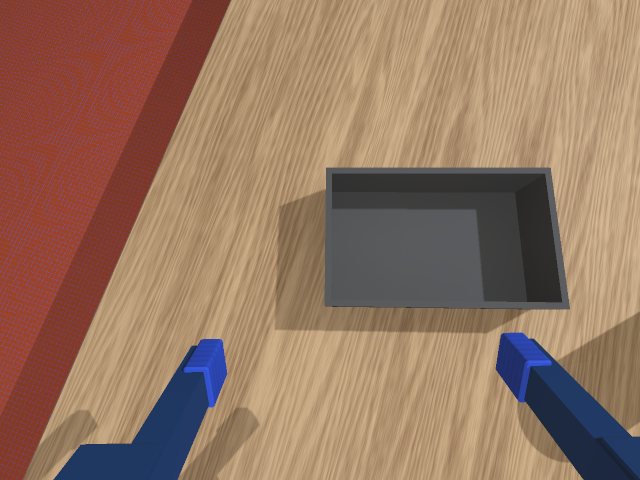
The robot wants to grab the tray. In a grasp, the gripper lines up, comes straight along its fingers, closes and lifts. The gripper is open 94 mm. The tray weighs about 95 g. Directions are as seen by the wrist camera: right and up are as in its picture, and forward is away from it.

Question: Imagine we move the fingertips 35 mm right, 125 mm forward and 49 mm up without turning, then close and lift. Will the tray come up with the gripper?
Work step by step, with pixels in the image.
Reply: Open fingertips: (322, 228) and (452, 225)
Their height above the table: 11 mm
Way in: clear.
The fingers overlap it by 36 mm from their tips.
Width at the pads: 4 mm
Once gripped, the pads press on it head-on.
Weight: about 95 g
Center of mass: (429, 242)
The pads can hold that.
Answer: Yes

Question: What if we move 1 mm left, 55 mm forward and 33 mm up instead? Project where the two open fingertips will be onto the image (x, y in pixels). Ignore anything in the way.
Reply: (252, 255) and (437, 250)

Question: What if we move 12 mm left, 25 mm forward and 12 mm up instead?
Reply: (214, 307) and (437, 302)

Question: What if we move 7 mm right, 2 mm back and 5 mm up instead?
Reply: (244, 344) and (521, 338)

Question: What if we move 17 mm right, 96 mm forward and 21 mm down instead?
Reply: (295, 336) and (443, 333)

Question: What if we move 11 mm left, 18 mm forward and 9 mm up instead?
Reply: (211, 318) and (447, 313)

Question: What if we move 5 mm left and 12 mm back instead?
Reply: (197, 370) and (502, 364)

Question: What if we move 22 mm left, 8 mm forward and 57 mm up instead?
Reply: (171, 197) and (424, 189)
